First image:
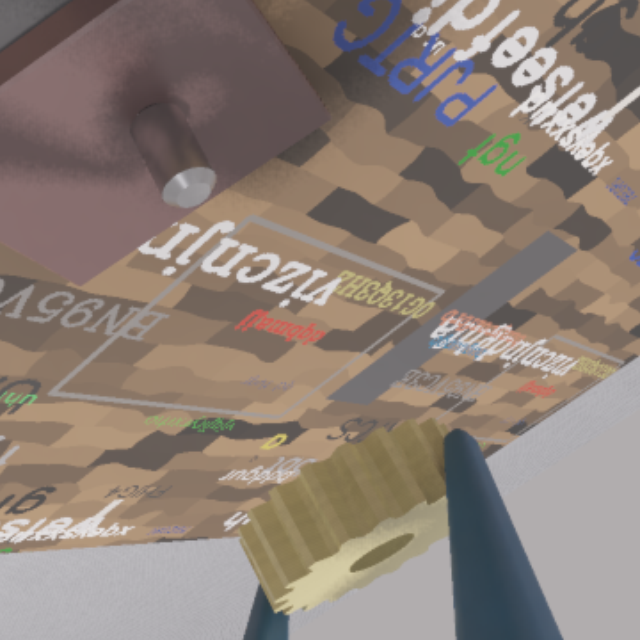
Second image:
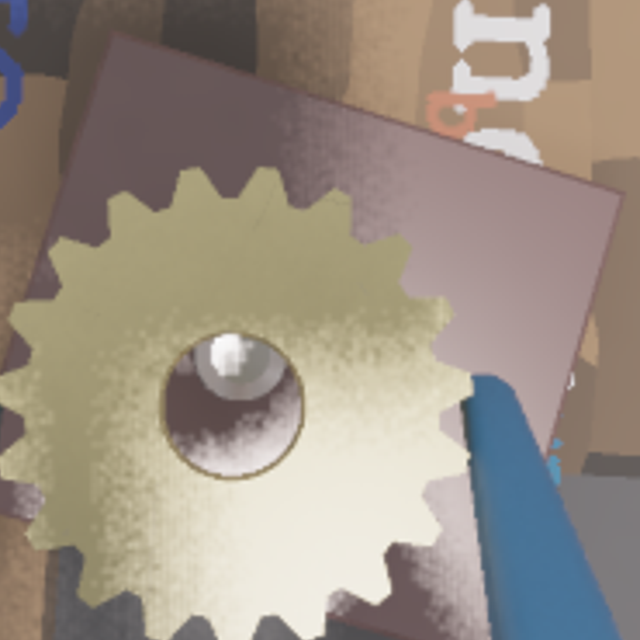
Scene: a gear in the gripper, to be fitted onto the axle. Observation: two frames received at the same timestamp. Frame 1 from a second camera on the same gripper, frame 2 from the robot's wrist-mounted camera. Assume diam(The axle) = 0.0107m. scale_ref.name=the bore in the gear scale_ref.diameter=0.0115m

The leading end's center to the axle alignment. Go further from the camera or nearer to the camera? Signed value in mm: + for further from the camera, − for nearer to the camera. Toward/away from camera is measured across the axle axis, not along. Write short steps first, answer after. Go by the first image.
Leading end at (343, 484), axle at (193, 195)
Gap along the axis ≈ 63.8 mm
Pushed straight on, it lands at (185, 178)
Its miss has a component of 19.2 px nearer to the camera
Scale that way ≈ 3.18 px/mm
Offset = 19.2 / 3.18 = 6.0 mm
Answer: 6.0

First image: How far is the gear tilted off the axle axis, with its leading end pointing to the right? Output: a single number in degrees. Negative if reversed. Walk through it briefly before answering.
Leading end at (343, 484)
10 mm back along its center line: (373, 538)
If it were straight, that would be at (372, 539)
The difference has a component of 1.8 px to the right
At about 6.44 px/mm, that's 1.8 / 6.44 = 0.3 mm
Its back end leans asin(0.3 / 10) = 2° that way, so its leading end points to the left
Answer: -2

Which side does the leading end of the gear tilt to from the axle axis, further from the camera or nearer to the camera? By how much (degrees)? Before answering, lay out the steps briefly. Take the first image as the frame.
If it were straight, the gear would be seen about 75° from end-on
It's seen about 74° from end-on
Its back end leans 75 - 74 = 1° nearer to the camera, so its leading end points further from the camera
Answer: 1° further

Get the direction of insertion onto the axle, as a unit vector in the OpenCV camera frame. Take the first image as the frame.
[-0.45, -0.83, 0.32]

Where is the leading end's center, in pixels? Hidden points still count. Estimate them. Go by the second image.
(232, 405)

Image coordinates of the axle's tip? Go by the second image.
(241, 354)

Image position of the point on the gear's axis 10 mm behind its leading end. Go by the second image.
(232, 405)

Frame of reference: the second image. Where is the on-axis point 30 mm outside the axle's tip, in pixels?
(251, 349)

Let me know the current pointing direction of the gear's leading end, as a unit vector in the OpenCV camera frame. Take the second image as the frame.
[0.00, 0.10, 0.99]

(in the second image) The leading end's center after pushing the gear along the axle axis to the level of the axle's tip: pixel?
(215, 399)

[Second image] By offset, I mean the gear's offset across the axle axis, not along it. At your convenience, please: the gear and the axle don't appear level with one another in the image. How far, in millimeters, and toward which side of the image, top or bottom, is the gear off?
Toward the bottom, 5.2 mm

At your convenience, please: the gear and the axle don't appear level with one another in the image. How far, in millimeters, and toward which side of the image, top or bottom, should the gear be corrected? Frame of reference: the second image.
Toward the top, 5.2 mm
